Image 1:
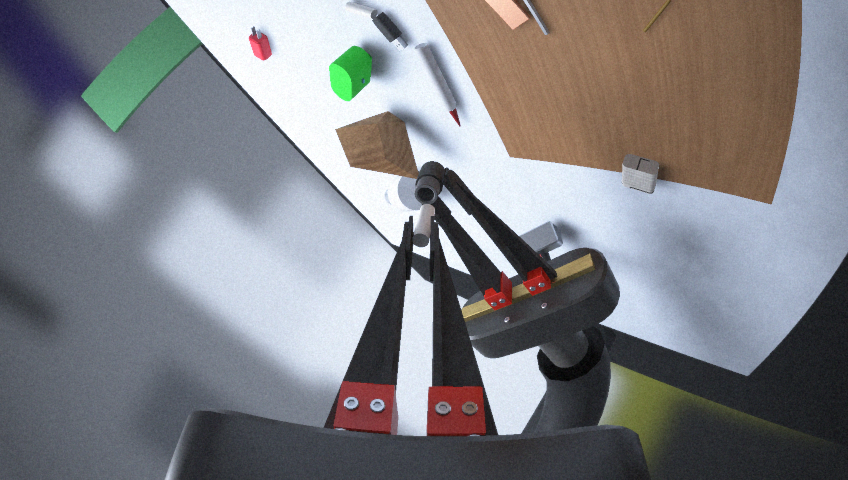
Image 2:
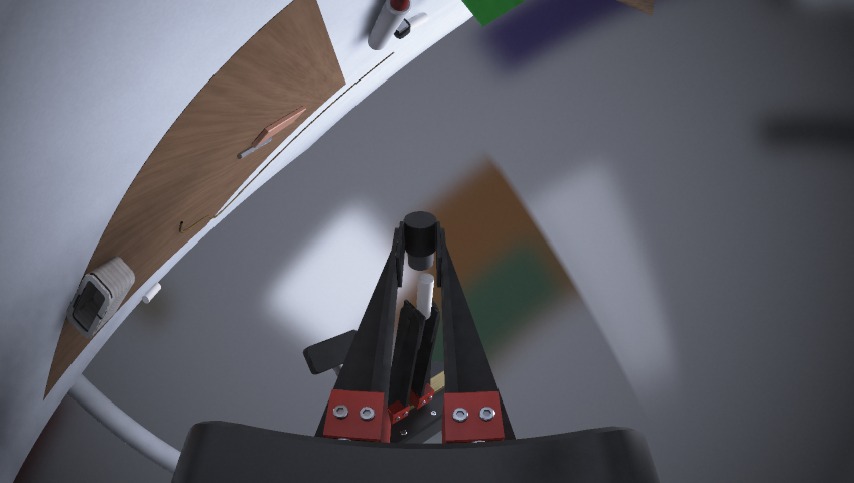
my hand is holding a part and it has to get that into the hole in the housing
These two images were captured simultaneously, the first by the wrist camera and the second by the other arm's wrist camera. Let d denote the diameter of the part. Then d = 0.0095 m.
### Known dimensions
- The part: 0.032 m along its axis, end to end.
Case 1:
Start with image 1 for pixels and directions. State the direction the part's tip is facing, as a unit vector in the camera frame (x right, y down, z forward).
[0.13, -0.57, 0.81]
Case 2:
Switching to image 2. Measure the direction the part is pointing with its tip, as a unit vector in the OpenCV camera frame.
[0.06, -0.82, -0.56]
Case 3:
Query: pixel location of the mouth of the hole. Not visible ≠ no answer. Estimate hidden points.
(420, 263)
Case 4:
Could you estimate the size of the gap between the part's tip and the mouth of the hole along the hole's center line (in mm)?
6 mm
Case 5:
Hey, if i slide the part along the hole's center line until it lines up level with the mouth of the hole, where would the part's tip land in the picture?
(426, 270)
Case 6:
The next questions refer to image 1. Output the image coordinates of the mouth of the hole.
(425, 194)
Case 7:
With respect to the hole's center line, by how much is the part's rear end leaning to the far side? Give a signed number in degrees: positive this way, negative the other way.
-3
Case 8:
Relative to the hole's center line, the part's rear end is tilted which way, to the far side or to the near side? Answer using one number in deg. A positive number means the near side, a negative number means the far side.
3
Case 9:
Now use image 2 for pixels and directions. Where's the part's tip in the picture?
(426, 278)
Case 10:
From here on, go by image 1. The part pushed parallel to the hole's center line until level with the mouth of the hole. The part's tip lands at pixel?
(429, 205)
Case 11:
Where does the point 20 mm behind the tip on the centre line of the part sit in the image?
(423, 228)
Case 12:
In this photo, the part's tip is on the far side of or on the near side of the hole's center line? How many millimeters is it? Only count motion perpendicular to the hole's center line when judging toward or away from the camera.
Far side, 7 mm
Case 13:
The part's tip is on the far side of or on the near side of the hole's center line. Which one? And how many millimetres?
Far side, 7 mm
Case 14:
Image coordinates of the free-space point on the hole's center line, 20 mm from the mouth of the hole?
(420, 212)
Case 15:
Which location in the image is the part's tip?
(427, 210)
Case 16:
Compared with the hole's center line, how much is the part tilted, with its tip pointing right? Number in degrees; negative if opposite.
-2
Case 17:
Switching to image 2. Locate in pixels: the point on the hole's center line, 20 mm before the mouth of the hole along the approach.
(420, 287)
